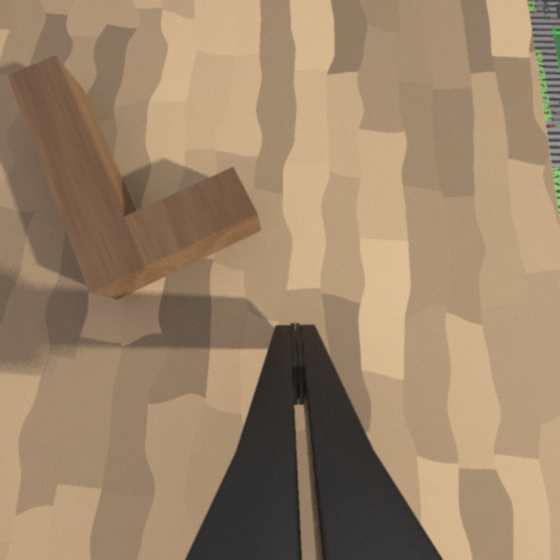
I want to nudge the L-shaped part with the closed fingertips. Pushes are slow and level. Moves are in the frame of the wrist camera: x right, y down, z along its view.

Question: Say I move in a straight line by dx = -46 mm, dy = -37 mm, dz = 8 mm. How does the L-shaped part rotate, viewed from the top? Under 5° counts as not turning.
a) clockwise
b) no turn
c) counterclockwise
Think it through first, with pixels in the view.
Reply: The push goes from [295, 340] to [176, 241].
In the view, it goes mostly left.
The center of mass is at [119, 190].
The push's line passes through the center of mass.
Pushing left, through the center of mass, slides it with almost no turn.
Answer: b

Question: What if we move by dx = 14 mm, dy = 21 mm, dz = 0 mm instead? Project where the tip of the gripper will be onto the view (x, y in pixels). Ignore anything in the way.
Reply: [333, 397]
